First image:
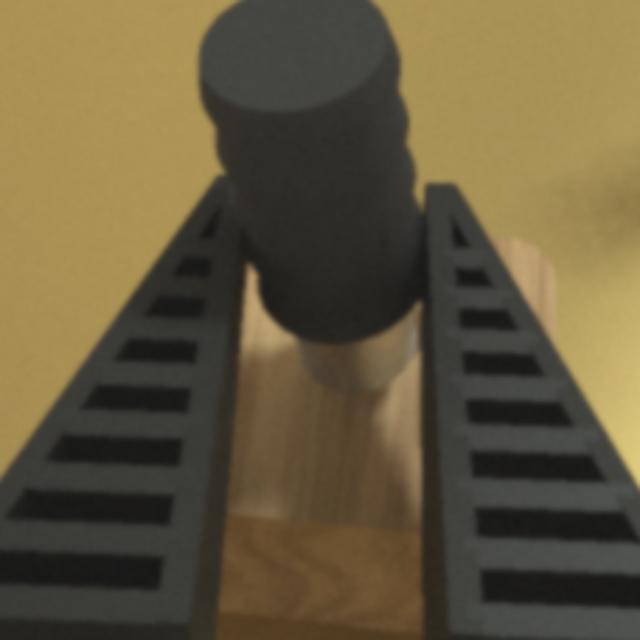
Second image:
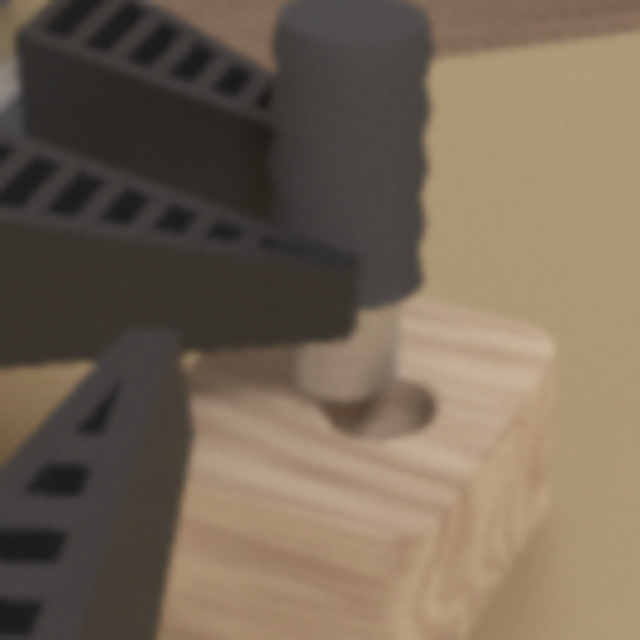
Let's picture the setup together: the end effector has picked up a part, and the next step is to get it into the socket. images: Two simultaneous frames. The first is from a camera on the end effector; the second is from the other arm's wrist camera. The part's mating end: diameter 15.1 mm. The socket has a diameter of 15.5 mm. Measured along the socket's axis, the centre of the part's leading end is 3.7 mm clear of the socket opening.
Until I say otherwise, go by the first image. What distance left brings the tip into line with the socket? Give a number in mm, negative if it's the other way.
-0.3

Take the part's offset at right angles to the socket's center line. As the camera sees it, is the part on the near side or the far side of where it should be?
the near side

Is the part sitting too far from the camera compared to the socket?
No
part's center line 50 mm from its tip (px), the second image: (353, 36)
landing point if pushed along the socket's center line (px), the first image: (358, 361)
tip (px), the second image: (344, 374)

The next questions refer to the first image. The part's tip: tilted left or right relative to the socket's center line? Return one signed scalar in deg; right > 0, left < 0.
6.8
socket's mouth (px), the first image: (359, 328)
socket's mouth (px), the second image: (380, 403)
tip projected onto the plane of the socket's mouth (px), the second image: (344, 395)
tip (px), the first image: (357, 345)
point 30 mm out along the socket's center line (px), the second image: (378, 220)
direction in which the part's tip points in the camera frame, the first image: [0.13, 0.70, 0.70]
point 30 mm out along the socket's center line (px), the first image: (358, 178)

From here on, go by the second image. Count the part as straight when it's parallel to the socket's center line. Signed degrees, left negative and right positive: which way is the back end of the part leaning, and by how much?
+2.5°

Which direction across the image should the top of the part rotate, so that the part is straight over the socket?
Left

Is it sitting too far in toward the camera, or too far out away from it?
Too far out away from it

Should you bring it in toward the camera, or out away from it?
In toward the camera
